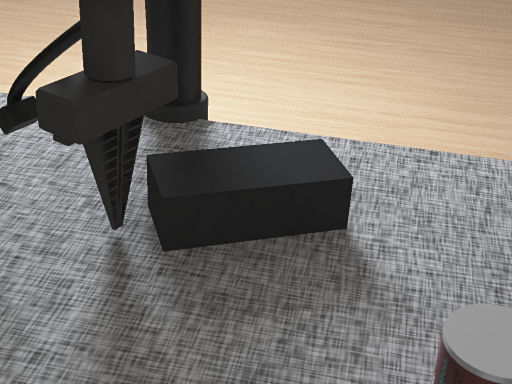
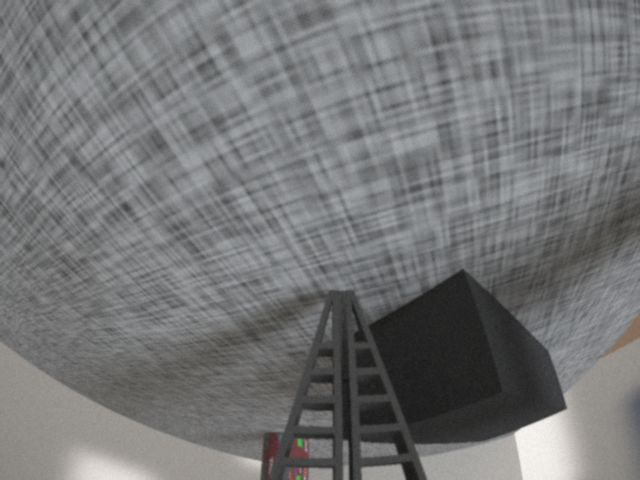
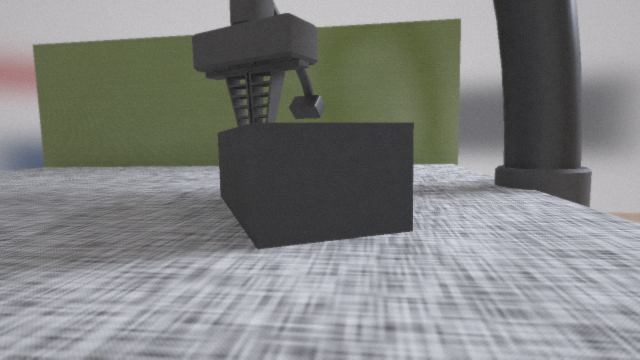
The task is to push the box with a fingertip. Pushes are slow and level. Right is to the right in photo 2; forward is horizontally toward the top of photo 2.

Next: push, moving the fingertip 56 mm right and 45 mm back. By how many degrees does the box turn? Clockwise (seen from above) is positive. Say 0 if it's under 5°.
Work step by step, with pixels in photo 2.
The push goes from (341, 292) to (429, 335).
In photo 2, it goes mostly right.
The center of mass is at (480, 388). Projected to the push's height, it's at (472, 358).
The push's line passes through the center of mass.
Pushing right, through the center of mass, slides it with almost no turn.
Answer: 0
